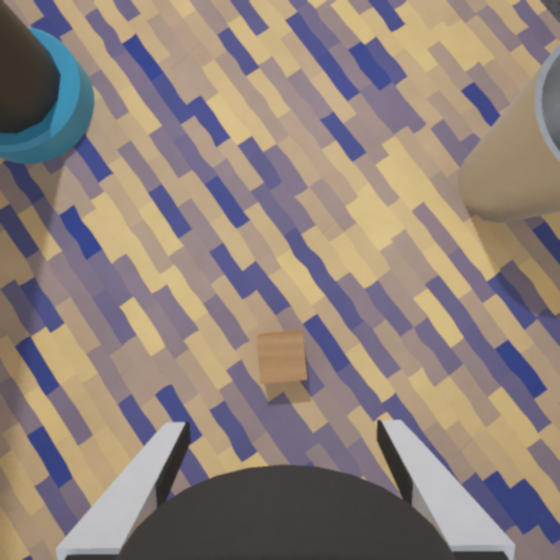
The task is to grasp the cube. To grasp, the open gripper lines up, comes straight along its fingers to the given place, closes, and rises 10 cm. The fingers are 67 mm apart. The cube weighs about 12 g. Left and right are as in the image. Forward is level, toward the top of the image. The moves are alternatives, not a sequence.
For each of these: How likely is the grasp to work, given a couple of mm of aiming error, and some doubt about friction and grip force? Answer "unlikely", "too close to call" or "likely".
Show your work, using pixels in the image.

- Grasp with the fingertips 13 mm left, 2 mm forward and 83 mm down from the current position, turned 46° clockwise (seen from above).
Open fingertips: (224, 339) and (299, 418)
Their height above the table: 16 mm
Way in: clear.
The fingers overlap it by 11 mm from their tips.
They meet a corner or a slope.
That's too steep for friction to hold.
Answer: unlikely

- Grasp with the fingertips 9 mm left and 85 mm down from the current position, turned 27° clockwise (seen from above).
Open fingertips: (219, 355) and (316, 405)
Their height above the table: 14 mm
Way in: clear.
The fingers overlap it by 13 mm from their tips.
They meet a corner or a slope.
That's too steep for friction to hold.
Answer: unlikely

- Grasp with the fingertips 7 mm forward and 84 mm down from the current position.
Open fingertips: (228, 368) and (336, 367)
Their height above the table: 15 mm
Way in: clear.
The fingers overlap it by 14 mm from their tips.
Width at the pads: 27 mm
Once gripped, the pads press on it head-on.
Weight: about 12 g
Center of mass: (281, 354)
The pads can hold that.
Answer: likely
